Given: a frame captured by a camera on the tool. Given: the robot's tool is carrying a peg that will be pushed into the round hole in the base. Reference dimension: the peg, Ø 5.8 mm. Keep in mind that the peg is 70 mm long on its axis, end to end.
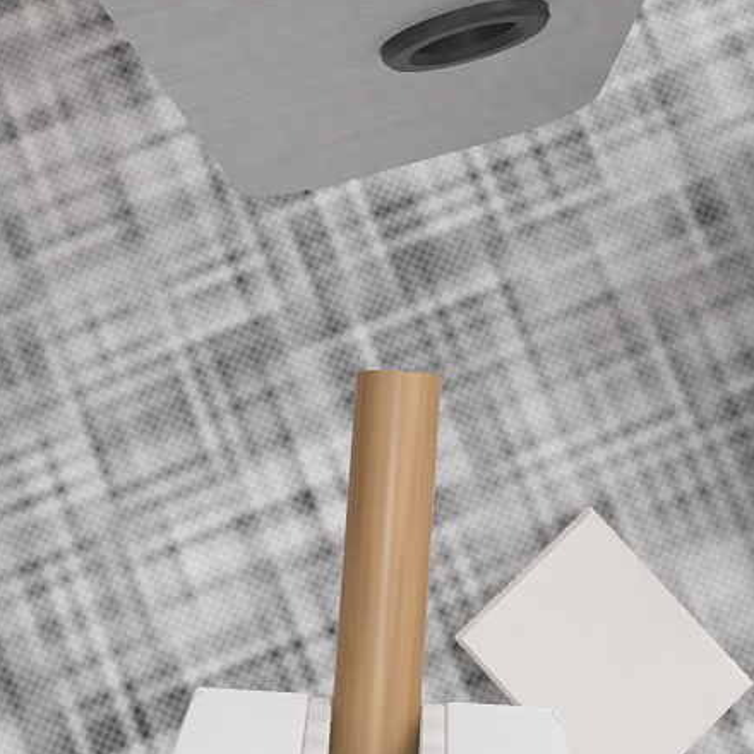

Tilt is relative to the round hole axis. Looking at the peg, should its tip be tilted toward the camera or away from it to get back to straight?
toward
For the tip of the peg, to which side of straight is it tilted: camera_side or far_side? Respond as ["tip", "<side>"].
["tip", "far_side"]
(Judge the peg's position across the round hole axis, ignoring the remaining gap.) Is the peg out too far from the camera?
Yes
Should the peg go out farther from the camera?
No
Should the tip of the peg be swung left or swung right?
It should be swung left.
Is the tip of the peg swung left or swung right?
It's swung right.
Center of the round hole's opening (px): (468, 44)
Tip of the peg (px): (398, 375)
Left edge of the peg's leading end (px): (356, 373)
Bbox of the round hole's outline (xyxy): [417, 25, 519, 62]
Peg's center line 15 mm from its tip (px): (383, 601)
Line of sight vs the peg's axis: 85 deg
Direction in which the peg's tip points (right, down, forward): [0.06, -0.97, 0.24]
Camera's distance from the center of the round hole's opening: 11.8 cm
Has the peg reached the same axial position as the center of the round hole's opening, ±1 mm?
No
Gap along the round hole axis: 20.9 mm
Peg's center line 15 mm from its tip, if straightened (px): (457, 592)
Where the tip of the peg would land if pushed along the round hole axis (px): (321, 88)
